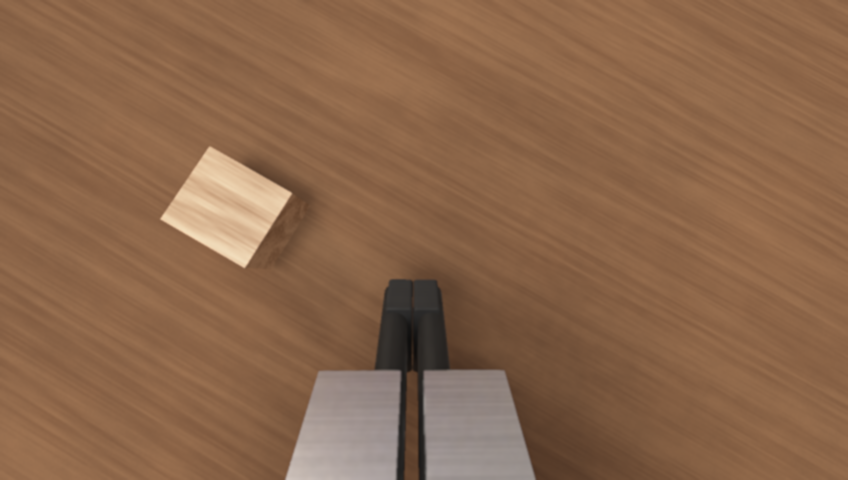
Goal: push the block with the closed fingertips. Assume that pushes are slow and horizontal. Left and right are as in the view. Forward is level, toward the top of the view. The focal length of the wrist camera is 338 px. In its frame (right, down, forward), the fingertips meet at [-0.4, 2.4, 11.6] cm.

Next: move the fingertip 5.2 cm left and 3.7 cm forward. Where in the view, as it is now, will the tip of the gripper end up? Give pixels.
[264, 202]

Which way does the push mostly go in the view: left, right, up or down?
left

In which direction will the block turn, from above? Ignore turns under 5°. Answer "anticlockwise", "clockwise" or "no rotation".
anticlockwise

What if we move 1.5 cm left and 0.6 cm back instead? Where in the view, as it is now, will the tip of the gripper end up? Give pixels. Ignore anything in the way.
[367, 327]
